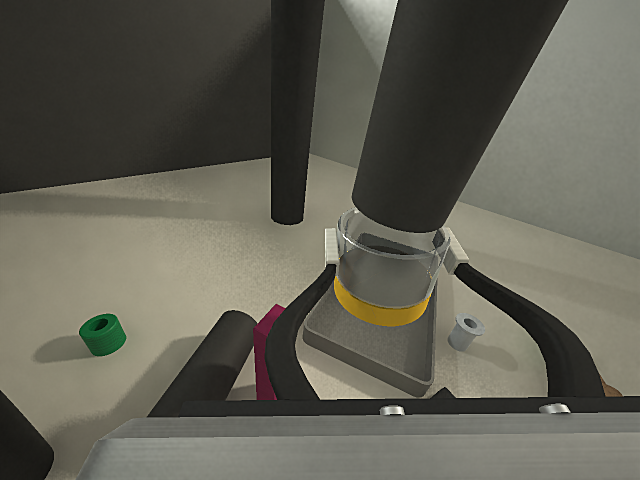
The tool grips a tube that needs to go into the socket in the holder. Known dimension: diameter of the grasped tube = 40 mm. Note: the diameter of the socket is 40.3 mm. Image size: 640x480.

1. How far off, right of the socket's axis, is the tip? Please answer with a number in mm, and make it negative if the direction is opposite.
+0.5

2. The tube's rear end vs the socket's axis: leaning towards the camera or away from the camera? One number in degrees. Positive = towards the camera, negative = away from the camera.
+3.5

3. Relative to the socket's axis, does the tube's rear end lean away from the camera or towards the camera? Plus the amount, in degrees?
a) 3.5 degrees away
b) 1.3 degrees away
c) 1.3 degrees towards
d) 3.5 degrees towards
d

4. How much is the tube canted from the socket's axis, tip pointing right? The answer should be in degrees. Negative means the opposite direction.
-8.2

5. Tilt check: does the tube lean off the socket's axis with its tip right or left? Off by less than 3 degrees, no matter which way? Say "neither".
left

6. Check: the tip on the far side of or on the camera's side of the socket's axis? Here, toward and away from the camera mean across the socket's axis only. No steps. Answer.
far side
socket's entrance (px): (391,225)
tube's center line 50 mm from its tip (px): (452,60)
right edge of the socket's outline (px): (441,234)
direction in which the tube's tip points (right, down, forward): [-0.13, 0.77, 0.62]
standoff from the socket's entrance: 9.0 mm
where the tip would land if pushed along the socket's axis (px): (393,222)
